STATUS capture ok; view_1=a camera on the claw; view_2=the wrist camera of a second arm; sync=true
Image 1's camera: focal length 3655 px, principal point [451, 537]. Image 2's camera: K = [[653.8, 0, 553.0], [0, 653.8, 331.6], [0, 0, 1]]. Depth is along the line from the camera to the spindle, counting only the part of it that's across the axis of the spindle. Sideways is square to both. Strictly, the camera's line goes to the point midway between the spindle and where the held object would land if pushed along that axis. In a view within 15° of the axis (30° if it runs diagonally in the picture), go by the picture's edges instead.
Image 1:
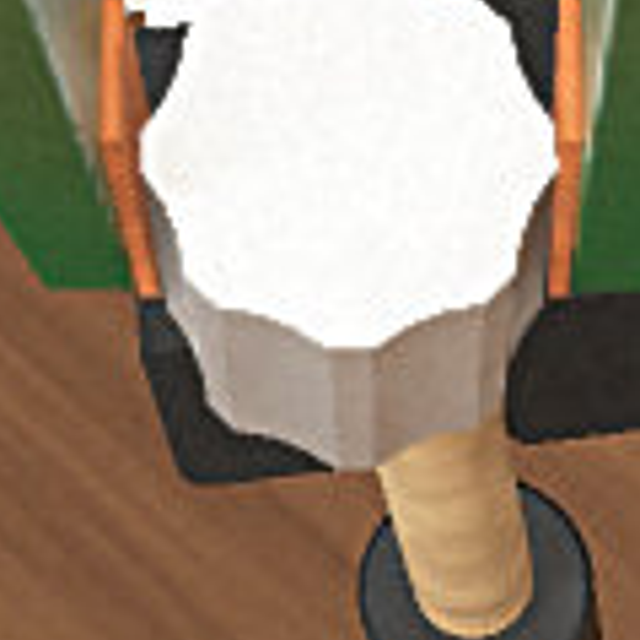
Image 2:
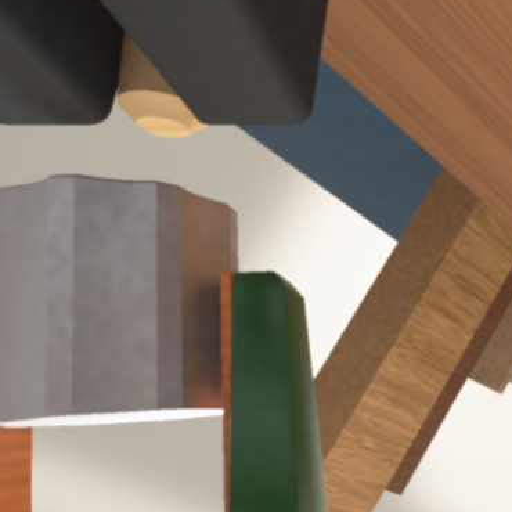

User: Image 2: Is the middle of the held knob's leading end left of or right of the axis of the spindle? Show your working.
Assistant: Leading end at [127, 211], spindle at [163, 127]
Gap along the axis ≈ 8.6 mm
Pushed straight on, it lands at [135, 126]
Its miss has a component of 28.1 px left
Scale that way ≈ 12.27 px/mm
Offset = 28.1 / 12.27 = 2.3 mm
Final answer: left

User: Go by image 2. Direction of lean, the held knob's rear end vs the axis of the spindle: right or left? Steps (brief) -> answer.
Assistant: Leading end at [127, 211]
10 mm back along its center line: [127, 314]
If it were straight, that would be at [116, 314]
The difference has a component of 10.4 px right
At about 12.85 px/mm, that's 10.4 / 12.85 = 0.8 mm
Its rear end leans asin(0.8 / 10) = 5° that way, so its leading end points left
Final answer: right
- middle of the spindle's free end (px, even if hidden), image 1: [416, 347]
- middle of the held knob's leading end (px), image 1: [354, 291]
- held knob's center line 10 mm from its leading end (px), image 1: [352, 222]
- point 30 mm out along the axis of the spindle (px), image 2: [134, 438]
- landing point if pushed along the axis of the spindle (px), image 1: [370, 346]

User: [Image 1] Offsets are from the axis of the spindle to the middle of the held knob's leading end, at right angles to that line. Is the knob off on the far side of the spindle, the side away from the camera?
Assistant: Yes

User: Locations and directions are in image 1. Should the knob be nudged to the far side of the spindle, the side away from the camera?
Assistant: No
